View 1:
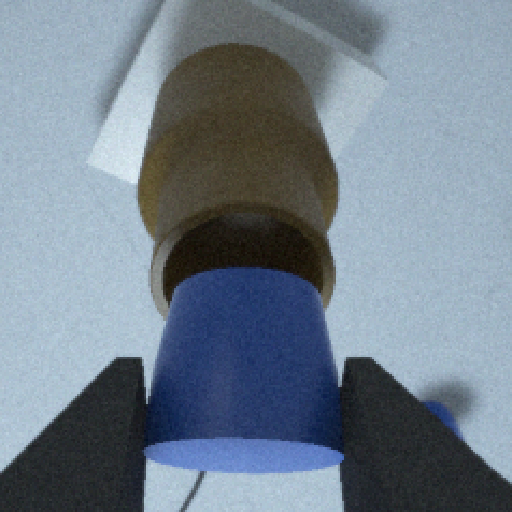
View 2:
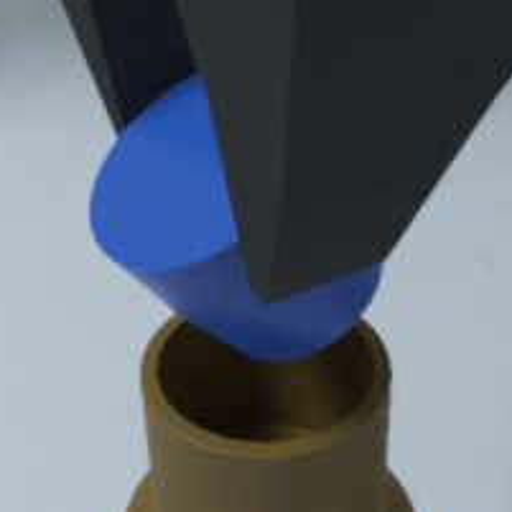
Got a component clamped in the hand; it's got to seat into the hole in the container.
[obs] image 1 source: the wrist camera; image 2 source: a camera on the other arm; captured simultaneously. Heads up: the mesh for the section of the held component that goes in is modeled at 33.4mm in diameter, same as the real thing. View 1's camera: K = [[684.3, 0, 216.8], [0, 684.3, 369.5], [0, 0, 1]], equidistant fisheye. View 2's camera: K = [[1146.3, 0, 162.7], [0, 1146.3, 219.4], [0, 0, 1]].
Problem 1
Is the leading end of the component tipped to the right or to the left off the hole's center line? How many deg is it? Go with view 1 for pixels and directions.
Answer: Right, 4°

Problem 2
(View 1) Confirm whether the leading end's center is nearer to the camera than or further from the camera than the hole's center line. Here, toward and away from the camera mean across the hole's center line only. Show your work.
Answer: View 1: leading end at [247, 299], hole at [243, 283]
View 2: leading end at [298, 280], hole at [264, 363]
Let g be the gap along the axis, d the offset away from view 1's camera, and s the offset to the right in view 1
s ≈ 0.6 mm
In view 1 it looks 3.0 mm out along the axis: 0.58 g + 0.82 d = 3.0
In view 2 it looks 12.4 mm out along the axis: 0.74 g - 0.36 d - 0.56 s = 12.4
Solving: g = 14.1 mm, d = -6.3 mm
Answer: Nearer

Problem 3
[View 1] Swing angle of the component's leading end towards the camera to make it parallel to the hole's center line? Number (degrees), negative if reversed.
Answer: -30
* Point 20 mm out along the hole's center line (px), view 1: [246, 345]
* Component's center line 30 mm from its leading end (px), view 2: [197, 160]
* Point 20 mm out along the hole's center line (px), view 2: [261, 261]
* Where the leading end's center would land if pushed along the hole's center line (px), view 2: [299, 350]
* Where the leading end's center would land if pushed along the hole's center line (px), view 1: [244, 258]

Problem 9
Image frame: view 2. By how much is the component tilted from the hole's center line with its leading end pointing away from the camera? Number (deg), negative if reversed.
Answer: +15
